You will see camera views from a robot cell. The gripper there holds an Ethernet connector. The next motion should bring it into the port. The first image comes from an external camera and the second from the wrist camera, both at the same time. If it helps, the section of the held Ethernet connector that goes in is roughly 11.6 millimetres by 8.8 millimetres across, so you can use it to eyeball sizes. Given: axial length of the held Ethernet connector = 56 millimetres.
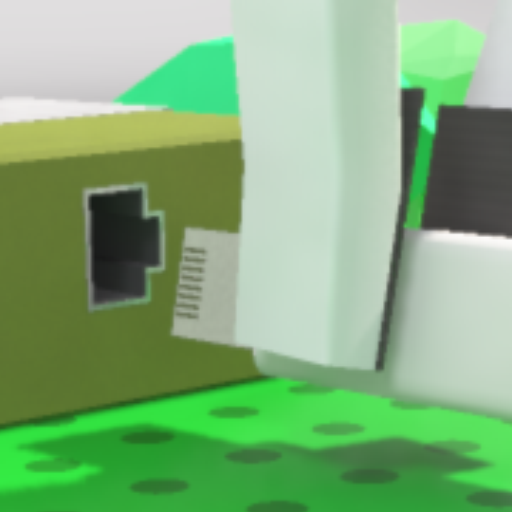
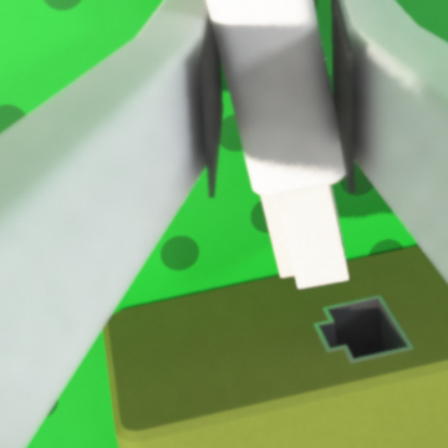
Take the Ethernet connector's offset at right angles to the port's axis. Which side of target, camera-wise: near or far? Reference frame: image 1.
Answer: Far.

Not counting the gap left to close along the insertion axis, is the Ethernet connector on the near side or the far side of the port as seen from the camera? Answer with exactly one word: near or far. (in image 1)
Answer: far

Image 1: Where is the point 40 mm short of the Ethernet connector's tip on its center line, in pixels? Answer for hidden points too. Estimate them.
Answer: (488, 325)

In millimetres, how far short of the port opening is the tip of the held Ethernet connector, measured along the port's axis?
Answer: 9 mm

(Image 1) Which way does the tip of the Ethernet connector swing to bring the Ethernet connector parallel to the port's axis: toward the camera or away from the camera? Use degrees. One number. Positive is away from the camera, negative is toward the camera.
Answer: +4.9

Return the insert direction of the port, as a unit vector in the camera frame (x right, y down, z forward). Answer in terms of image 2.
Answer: [0.14, 0.92, 0.35]

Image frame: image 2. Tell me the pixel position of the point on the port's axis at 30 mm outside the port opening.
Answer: (344, 122)

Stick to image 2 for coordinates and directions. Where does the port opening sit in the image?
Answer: (366, 327)

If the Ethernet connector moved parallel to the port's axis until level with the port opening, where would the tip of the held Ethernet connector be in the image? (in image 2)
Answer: (328, 319)

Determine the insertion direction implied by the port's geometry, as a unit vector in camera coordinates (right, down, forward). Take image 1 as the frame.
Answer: [-0.58, -0.10, 0.81]

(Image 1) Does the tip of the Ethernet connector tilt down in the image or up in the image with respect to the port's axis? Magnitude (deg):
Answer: down, 1.1 deg

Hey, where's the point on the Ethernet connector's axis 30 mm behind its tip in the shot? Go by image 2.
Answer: (274, 55)

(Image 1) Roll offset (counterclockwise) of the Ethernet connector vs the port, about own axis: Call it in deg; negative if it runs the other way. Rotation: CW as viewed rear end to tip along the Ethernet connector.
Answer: -12.3

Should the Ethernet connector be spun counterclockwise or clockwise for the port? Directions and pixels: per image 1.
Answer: Counterclockwise

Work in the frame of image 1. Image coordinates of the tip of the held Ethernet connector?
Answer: (199, 283)

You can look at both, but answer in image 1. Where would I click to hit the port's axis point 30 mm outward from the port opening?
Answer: (292, 274)

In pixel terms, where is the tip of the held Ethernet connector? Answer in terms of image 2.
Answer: (321, 261)

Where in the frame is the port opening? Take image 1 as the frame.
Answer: (117, 246)

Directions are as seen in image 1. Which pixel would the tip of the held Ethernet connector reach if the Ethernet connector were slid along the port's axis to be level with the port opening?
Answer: (150, 274)

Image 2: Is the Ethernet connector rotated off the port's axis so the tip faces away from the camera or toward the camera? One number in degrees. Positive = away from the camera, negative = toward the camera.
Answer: +1.0
